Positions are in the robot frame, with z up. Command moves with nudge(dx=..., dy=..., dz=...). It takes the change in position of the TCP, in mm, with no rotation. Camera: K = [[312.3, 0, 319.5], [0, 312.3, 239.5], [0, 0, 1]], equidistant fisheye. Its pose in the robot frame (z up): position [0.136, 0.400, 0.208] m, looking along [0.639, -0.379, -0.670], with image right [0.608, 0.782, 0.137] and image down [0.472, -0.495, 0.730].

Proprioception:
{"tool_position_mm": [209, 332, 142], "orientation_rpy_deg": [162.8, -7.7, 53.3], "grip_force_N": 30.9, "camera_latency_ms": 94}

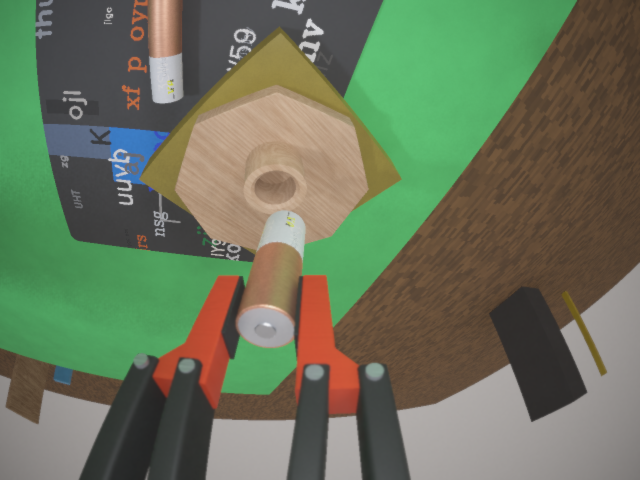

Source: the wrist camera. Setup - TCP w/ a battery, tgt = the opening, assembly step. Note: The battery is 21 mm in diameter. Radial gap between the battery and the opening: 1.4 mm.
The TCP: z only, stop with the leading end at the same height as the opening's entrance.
nudge(dx=0, dy=0, dz=-26)
